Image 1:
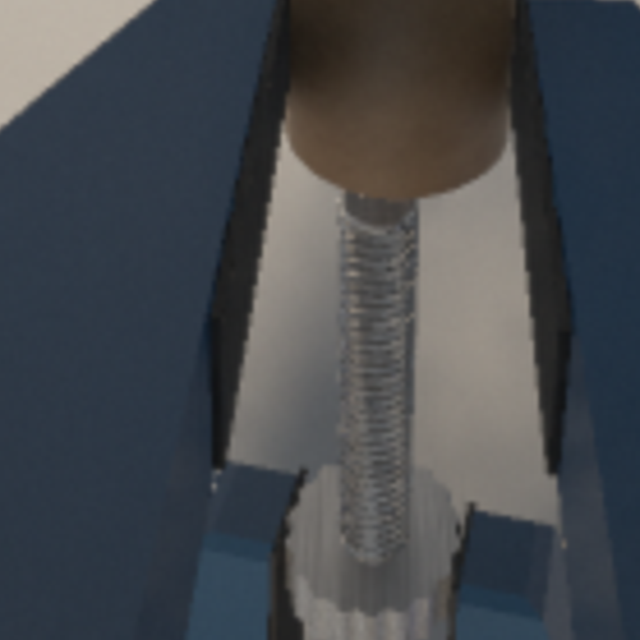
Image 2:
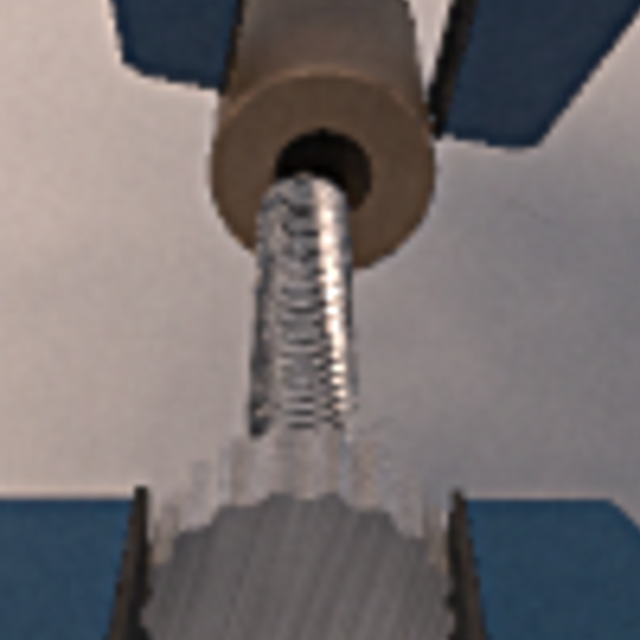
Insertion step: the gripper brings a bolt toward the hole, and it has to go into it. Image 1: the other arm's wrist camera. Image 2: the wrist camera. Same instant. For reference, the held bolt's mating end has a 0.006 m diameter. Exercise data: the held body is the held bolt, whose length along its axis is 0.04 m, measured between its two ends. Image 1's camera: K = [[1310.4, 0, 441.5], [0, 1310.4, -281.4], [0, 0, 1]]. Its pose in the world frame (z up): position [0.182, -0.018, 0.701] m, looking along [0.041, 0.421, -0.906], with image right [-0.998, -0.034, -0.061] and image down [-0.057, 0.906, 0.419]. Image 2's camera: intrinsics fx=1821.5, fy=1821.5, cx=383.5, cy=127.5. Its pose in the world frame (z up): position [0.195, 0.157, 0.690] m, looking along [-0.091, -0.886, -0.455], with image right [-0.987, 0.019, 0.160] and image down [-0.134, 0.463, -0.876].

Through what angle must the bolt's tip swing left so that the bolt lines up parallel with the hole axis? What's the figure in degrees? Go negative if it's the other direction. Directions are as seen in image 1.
-0.6
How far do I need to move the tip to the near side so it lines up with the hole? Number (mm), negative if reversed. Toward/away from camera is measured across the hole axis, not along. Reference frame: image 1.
0.3
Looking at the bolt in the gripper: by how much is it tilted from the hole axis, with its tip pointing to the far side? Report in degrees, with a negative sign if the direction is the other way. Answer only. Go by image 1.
-3.0
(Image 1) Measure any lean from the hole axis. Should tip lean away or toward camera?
away
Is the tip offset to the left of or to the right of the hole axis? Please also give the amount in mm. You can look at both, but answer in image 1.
left, 1.2 mm
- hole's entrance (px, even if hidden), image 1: (398, 128)
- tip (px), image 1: (379, 198)
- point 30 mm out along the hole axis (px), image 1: (386, 451)
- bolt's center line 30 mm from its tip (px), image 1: (374, 489)
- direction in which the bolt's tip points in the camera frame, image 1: [0.03, -0.93, -0.38]
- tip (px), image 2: (304, 215)
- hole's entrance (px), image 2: (322, 176)
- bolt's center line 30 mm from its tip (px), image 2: (300, 492)
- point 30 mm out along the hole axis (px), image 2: (324, 400)
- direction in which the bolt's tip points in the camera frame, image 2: [-0.03, -0.42, 0.91]
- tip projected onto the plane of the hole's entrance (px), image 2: (305, 176)
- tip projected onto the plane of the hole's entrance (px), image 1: (381, 125)
